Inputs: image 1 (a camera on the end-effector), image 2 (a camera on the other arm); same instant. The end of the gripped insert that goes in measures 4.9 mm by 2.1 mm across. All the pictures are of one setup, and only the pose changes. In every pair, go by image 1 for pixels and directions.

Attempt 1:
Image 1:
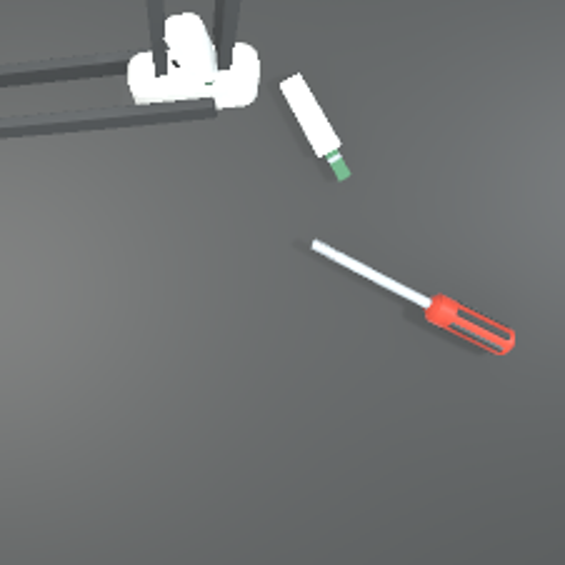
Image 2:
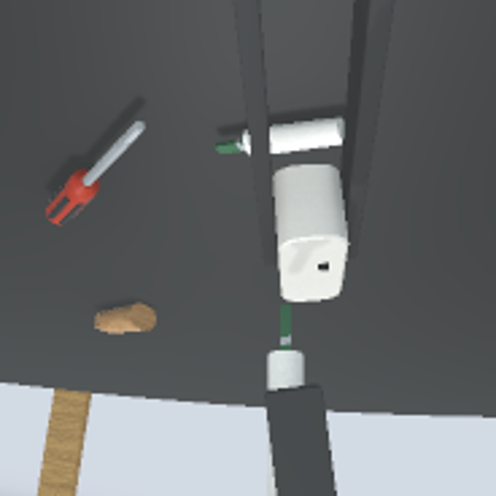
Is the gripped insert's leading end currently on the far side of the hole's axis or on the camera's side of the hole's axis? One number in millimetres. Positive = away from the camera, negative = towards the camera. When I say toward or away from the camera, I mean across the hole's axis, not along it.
-8.6
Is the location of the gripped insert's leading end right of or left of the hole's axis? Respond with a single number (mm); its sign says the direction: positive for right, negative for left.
7.3

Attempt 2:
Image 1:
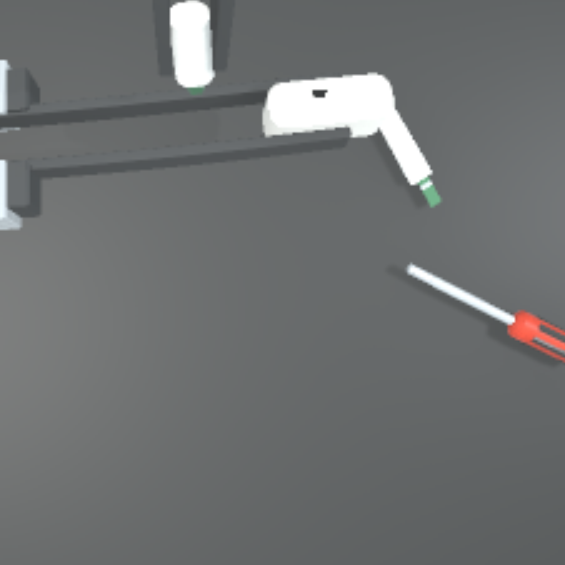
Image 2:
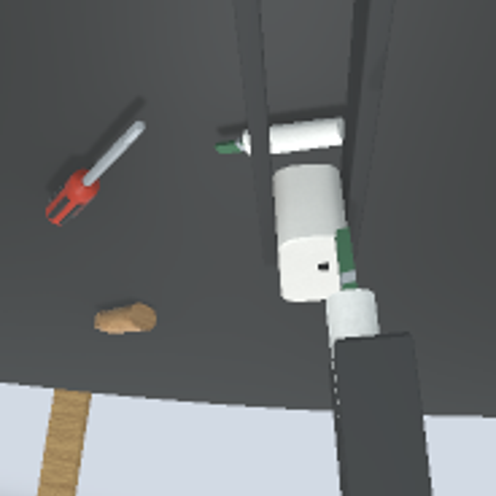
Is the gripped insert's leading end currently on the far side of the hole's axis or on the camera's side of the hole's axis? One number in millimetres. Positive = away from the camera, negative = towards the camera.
-12.0
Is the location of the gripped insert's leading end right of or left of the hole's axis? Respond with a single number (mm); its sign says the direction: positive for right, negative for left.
-32.9

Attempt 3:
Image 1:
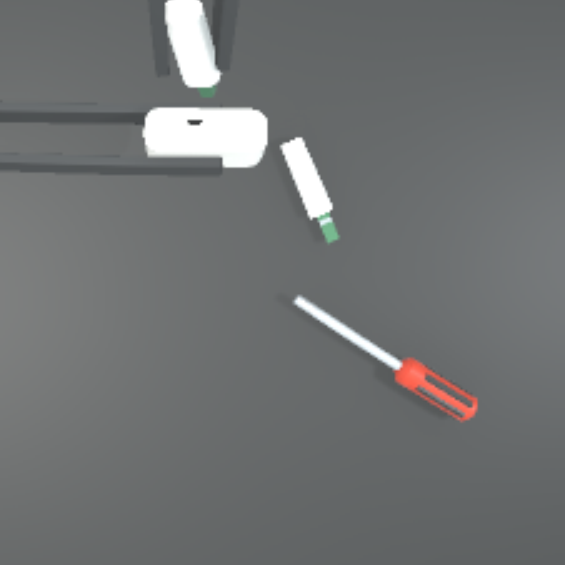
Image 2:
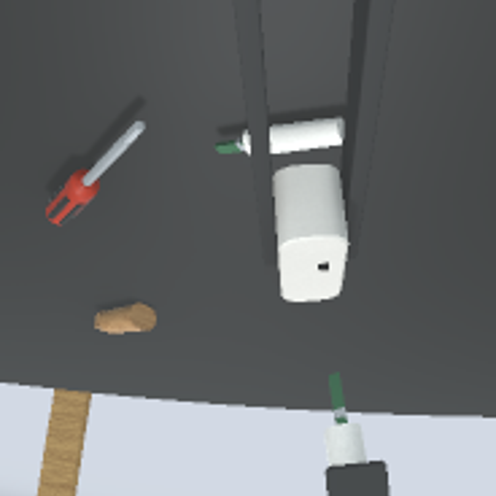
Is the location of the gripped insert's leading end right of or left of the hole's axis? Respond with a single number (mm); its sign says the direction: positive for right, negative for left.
3.2

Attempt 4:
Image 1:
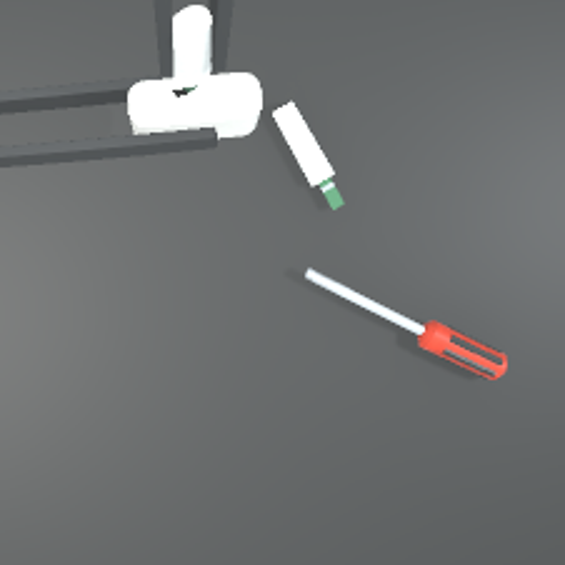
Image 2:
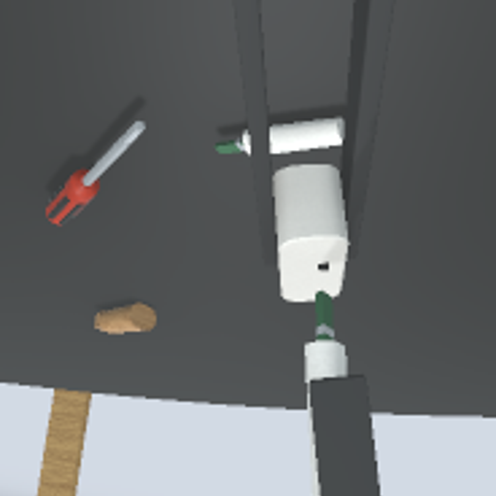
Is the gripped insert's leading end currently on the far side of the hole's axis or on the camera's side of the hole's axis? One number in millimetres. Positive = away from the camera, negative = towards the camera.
-0.3
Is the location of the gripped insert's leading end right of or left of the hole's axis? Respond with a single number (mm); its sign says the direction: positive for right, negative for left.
2.9
